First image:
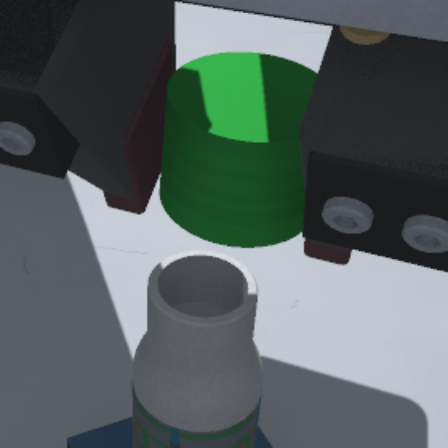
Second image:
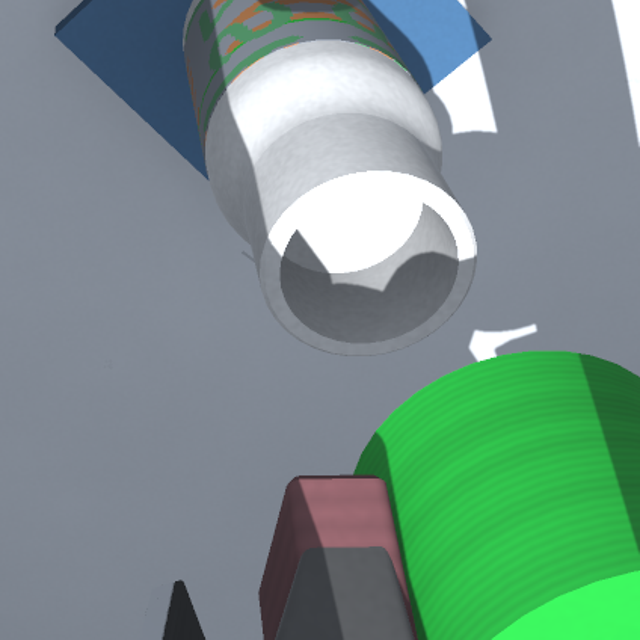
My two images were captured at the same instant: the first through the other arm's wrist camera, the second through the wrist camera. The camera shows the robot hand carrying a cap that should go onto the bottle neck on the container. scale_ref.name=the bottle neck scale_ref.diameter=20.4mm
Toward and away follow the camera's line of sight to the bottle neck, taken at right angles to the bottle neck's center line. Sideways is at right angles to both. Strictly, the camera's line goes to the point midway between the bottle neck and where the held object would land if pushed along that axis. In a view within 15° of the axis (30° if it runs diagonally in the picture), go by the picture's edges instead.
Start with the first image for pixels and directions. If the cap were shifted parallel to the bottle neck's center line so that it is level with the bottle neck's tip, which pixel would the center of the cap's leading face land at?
(227, 305)
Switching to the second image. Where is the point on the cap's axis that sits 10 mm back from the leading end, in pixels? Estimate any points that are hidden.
(569, 591)
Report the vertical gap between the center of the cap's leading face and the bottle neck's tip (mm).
25 mm
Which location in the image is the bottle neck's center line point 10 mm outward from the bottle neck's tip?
(394, 332)
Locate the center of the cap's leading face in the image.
(512, 485)
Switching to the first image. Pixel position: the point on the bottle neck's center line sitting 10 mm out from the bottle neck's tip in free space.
(205, 243)
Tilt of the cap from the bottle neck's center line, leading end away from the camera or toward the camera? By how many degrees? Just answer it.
away, 1.2°
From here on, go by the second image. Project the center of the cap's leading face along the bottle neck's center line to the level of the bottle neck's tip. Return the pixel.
(425, 301)
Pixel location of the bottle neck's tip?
(368, 269)
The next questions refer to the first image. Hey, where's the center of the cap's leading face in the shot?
(236, 197)
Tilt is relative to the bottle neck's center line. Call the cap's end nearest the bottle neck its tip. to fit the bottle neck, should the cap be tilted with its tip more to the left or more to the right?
right
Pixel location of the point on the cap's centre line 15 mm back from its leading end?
(247, 120)
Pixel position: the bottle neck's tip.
(202, 284)
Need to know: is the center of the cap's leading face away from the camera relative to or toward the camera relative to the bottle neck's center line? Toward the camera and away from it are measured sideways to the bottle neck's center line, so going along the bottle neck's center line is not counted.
toward
